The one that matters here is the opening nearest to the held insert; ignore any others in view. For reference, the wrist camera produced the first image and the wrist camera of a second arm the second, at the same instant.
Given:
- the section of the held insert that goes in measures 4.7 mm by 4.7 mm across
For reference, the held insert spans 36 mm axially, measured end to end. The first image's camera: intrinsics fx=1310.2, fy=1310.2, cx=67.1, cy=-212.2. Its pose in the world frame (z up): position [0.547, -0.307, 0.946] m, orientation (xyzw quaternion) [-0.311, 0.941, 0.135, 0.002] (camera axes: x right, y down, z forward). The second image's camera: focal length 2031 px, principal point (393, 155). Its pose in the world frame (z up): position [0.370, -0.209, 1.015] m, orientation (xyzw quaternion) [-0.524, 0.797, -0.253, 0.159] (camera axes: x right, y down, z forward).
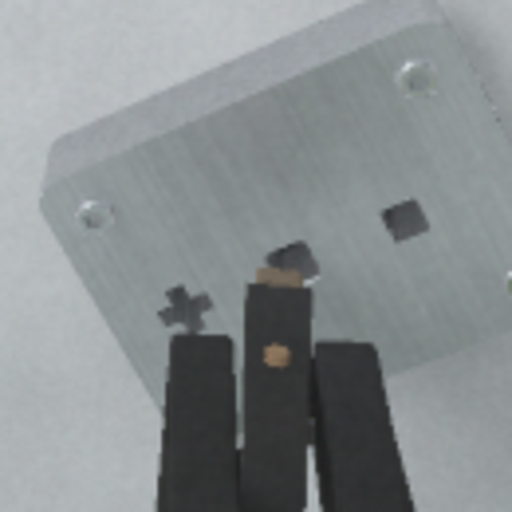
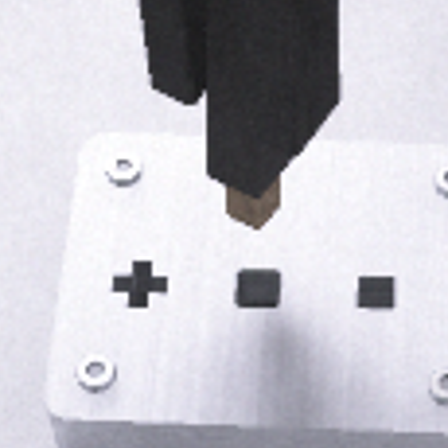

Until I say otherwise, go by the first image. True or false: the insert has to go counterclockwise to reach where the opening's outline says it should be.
True.
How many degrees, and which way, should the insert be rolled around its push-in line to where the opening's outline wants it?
28.0° counterclockwise.
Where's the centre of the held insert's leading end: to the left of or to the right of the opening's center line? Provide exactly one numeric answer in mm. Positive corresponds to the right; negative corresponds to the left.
-1.8
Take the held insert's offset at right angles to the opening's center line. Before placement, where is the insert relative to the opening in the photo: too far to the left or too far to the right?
It's too far to the left.
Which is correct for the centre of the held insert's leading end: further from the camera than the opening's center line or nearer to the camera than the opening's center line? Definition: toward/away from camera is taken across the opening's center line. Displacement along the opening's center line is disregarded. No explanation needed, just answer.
nearer
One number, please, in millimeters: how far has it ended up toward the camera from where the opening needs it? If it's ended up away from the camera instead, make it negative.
+3.8 mm
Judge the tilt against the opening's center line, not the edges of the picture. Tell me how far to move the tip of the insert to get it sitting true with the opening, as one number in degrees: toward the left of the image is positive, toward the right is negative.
3.6°
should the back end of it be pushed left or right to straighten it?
right
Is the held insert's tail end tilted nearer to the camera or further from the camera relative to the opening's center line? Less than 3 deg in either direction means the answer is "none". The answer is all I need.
nearer
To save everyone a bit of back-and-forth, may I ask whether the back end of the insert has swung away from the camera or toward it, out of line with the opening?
Toward
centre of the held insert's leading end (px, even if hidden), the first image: (278, 288)
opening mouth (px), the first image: (293, 266)
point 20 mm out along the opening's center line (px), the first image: (309, 391)
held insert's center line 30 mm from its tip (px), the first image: (274, 461)
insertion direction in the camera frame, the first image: [0.09, -0.25, 0.96]
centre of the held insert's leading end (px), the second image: (253, 212)
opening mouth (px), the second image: (258, 288)
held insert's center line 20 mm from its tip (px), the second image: (247, 79)
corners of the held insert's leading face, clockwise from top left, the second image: (248, 193), (280, 207), (259, 231), (227, 217)
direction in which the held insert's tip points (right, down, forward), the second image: [-0.02, 0.71, 0.71]
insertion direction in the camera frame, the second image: [-0.01, 0.57, 0.82]
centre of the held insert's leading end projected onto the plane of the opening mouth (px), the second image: (257, 256)
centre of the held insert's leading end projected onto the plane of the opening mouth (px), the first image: (273, 237)
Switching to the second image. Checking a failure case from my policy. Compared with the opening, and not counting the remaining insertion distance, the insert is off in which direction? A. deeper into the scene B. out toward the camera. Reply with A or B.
A
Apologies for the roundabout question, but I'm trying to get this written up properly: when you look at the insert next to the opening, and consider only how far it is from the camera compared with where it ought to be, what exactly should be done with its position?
Move it closer to the camera
